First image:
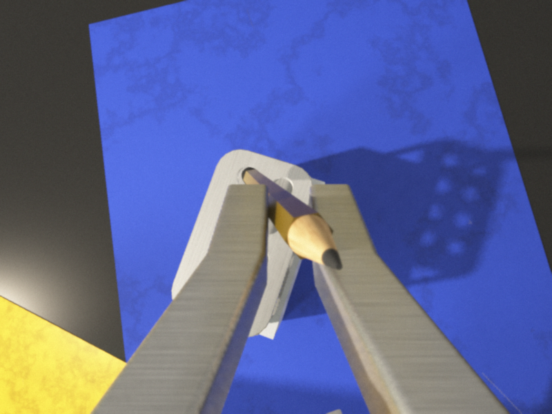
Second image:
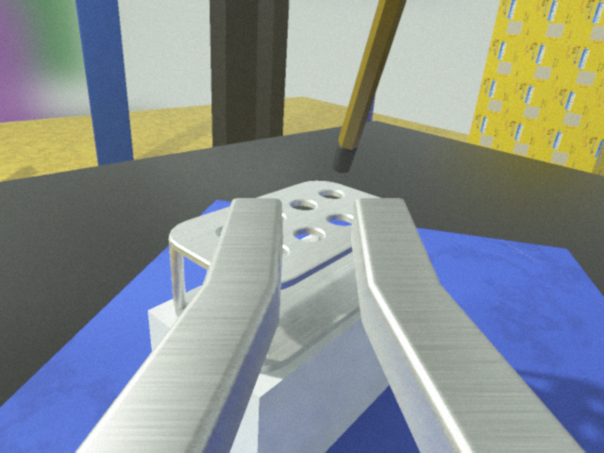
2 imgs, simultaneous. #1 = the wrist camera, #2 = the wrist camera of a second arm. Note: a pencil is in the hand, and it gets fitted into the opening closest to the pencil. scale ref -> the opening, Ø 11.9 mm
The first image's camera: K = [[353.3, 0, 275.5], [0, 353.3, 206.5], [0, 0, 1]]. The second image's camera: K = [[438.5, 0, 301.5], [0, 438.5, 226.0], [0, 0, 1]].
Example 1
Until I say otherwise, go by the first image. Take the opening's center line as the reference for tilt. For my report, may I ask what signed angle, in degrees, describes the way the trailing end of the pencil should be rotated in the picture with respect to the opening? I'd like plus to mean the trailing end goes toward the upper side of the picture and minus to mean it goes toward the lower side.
+18°
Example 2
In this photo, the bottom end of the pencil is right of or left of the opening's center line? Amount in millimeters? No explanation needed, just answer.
3.7 mm right
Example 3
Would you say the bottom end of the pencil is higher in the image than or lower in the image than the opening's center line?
lower
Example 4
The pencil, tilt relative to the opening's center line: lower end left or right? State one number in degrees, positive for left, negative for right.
+14
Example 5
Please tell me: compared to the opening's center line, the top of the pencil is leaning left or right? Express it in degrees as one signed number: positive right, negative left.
+14
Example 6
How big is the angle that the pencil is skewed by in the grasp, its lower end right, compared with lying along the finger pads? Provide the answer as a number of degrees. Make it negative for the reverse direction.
-9
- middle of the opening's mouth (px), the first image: [247, 177]
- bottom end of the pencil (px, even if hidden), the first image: [249, 175]
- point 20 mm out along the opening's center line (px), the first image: [240, 168]
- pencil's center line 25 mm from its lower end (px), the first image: [254, 180]
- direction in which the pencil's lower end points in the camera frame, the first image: [-0.16, -0.17, 0.97]
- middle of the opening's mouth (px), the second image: [331, 193]
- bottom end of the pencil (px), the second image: [340, 168]
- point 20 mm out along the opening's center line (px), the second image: [335, 153]
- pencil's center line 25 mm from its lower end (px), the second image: [354, 123]
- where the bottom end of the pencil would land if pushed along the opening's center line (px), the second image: [337, 197]
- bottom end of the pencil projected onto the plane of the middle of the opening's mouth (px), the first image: [254, 181]
